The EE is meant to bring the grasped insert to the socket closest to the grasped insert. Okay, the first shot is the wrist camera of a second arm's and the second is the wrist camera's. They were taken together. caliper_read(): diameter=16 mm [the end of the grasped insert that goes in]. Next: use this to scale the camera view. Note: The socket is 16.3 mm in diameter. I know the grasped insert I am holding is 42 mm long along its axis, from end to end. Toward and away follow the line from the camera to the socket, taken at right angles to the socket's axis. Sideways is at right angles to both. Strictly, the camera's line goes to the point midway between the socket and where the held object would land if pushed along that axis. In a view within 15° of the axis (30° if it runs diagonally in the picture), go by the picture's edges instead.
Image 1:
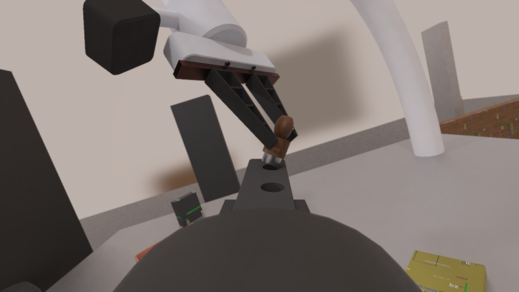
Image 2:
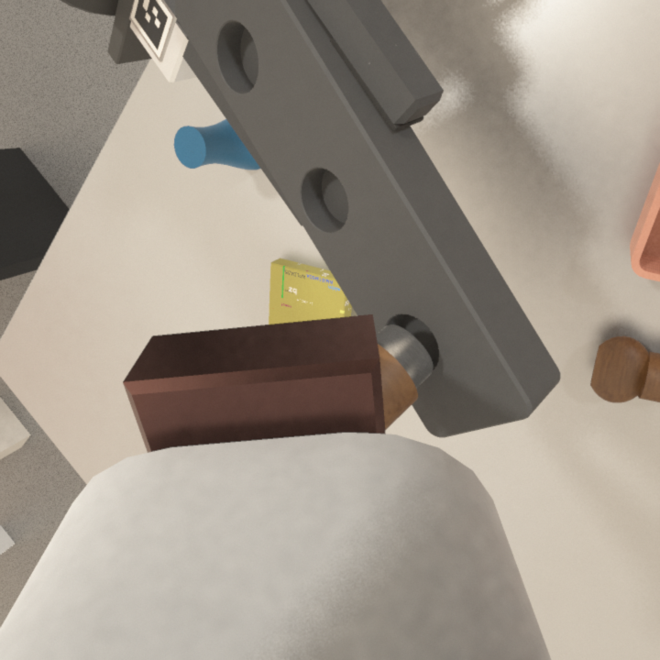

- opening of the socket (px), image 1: (272, 167)
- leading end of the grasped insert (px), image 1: (269, 163)
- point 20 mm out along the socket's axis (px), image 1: (272, 144)
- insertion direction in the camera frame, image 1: [0.00, 0.97, 0.23]
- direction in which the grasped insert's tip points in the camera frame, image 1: [-0.35, 0.94, 0.07]
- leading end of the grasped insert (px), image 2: (409, 348)
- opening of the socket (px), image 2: (410, 344)
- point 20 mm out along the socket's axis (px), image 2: (359, 382)
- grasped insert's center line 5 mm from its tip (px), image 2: (395, 362)
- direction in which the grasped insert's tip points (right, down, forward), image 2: [0.72, -0.62, 0.29]
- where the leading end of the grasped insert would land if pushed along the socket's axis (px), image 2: (416, 343)
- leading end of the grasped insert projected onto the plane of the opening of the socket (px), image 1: (269, 166)
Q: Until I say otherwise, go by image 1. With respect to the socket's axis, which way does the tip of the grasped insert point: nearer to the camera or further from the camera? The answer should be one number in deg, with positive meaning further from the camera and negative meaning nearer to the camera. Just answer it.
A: -10
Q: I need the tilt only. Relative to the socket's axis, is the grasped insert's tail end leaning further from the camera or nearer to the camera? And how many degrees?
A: further, 10°
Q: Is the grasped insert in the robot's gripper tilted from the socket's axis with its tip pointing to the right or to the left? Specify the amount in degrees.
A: left, 20°
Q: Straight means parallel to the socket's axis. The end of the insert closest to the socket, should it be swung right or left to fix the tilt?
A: It should be swung right.
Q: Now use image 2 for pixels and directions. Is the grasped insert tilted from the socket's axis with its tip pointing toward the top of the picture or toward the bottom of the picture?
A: up
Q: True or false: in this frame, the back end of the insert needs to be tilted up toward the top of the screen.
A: True
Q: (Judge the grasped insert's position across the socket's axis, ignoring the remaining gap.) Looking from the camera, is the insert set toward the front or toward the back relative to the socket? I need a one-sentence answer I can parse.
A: It is set toward the front.
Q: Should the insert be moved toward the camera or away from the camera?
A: away from the camera
